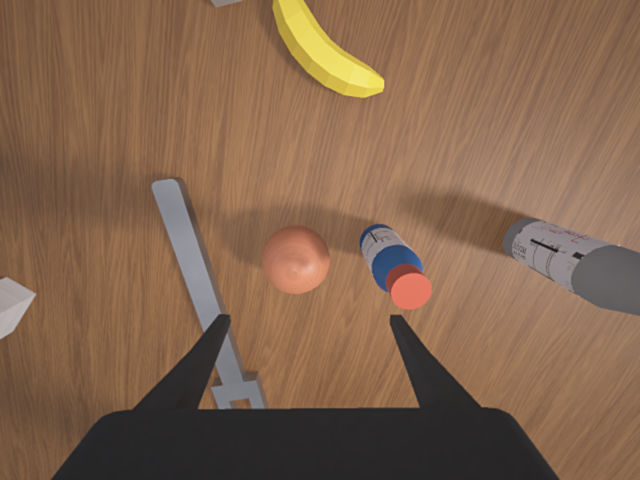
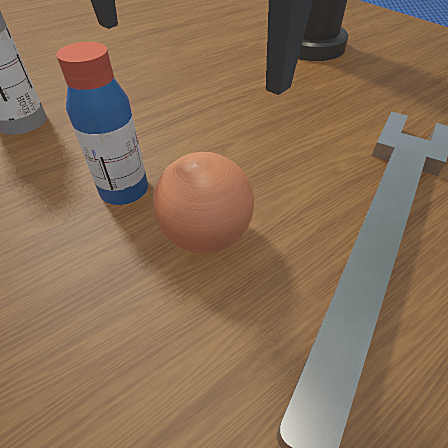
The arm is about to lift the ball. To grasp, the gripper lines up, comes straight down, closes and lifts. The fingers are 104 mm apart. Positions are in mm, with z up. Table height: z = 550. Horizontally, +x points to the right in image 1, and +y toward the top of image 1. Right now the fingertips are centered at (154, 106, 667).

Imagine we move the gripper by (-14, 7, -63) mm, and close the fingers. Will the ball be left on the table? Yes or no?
Yes
